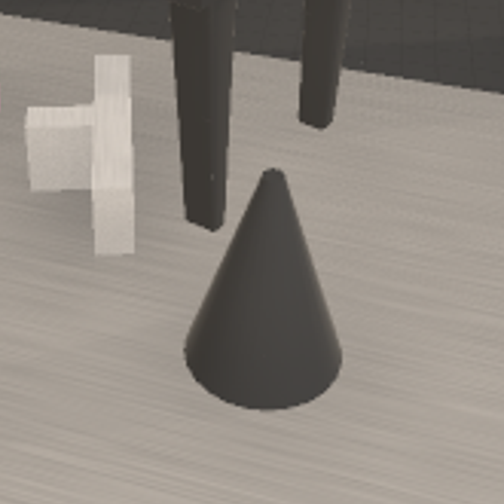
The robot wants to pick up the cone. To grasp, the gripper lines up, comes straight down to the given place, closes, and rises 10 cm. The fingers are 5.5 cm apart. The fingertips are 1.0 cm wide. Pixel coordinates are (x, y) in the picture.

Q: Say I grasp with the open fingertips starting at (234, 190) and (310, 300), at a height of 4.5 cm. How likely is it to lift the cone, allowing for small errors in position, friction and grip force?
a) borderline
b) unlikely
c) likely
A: c
